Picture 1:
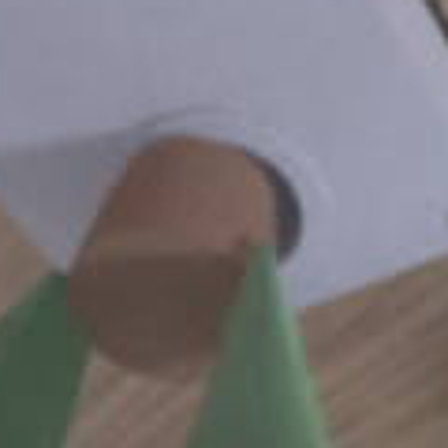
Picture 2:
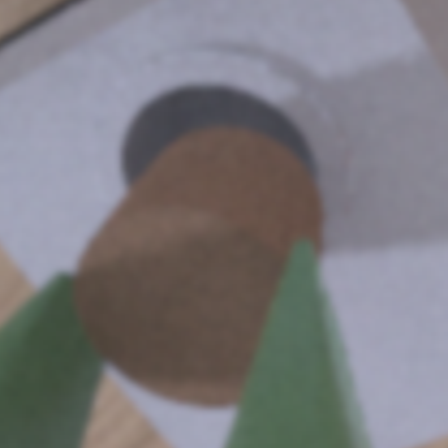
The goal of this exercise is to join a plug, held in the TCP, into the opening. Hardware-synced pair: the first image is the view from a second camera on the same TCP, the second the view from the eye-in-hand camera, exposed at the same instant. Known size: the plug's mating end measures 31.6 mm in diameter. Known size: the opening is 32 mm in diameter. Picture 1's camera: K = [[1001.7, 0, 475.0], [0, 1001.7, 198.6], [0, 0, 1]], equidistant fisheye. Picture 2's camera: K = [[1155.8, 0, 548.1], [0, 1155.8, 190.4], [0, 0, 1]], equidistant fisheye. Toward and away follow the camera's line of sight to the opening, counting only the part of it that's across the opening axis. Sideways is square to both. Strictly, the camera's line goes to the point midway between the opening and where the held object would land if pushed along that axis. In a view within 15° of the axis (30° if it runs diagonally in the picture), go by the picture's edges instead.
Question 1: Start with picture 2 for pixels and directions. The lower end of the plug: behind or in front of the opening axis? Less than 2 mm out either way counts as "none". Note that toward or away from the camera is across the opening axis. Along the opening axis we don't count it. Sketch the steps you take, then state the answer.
Picture 2: leading end at (234, 208), opening at (218, 175)
Picture 1: leading end at (195, 202), opening at (216, 214)
Let g be the gap along the axis, d the offset away from picture 2's camera, and s the offset to the right in picture 2
s ≈ 4.4 mm
In picture 2 it looks 3.7 mm out along the axis: 0.57 g + 0.82 d - 0.02 s = 3.7
In picture 1 it looks -1.1 mm out along the axis: 0.62 g - 0.78 d - 0.07 s = -1.1
Solving: g = 2.4 mm, d = 2.9 mm
=> behind
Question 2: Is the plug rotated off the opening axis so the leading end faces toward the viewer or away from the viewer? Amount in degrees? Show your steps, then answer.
Leading end at (234, 208)
20 mm back along its center line: (202, 282)
If it were straight, that would be at (205, 287)
The difference has a component of 3.8 px toward the viewer
At about 5.43 px/mm, that's 3.8 / 5.43 = 0.7 mm
Its rear end leans asin(0.7 / 20) = 2° that way, so its leading end points away from the viewer
=> away, 2°
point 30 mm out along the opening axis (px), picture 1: (183, 328)
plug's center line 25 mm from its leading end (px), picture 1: (169, 301)
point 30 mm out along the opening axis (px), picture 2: (169, 294)
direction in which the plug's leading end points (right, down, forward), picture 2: [0.00, -0.50, 0.87]
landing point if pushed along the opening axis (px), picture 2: (238, 200)
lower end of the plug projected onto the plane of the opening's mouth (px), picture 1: (198, 194)
